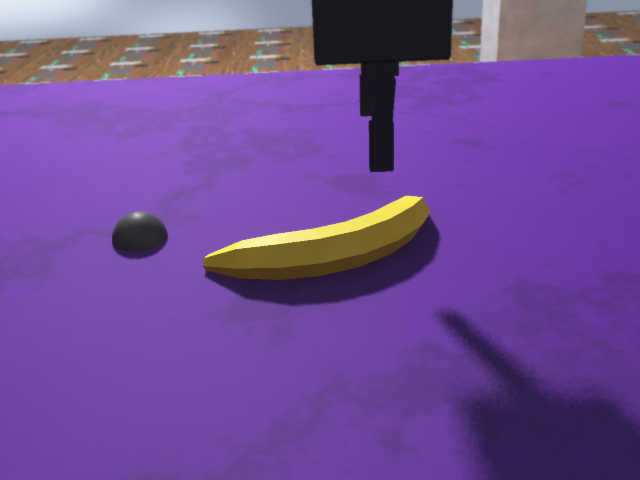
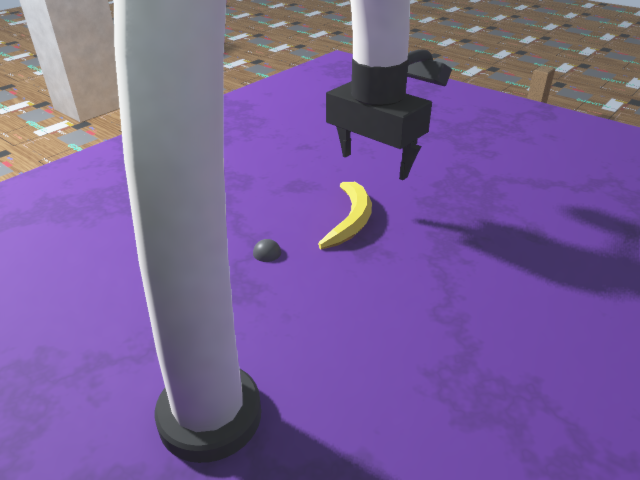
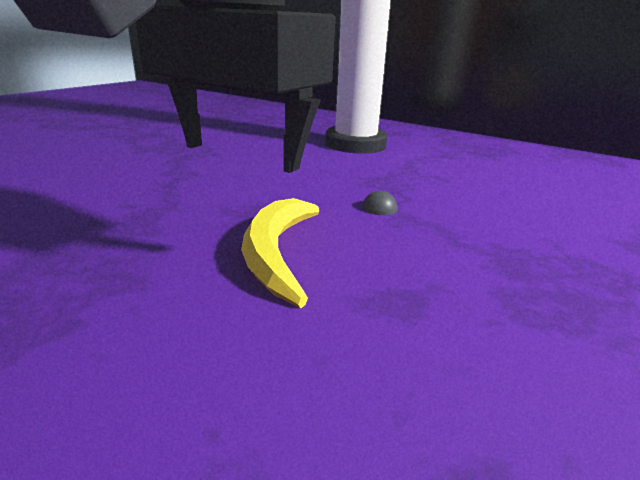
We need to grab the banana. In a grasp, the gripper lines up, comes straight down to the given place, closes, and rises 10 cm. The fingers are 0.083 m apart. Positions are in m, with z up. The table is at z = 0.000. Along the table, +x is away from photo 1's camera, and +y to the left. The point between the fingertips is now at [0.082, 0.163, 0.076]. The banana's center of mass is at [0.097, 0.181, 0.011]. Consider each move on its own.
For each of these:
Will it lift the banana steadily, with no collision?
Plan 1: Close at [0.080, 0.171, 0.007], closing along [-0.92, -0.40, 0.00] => Yes.
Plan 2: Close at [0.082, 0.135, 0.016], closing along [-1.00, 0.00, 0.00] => No.
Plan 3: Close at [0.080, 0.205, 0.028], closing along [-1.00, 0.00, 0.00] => No.
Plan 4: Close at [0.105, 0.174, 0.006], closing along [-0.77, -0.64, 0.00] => Yes.
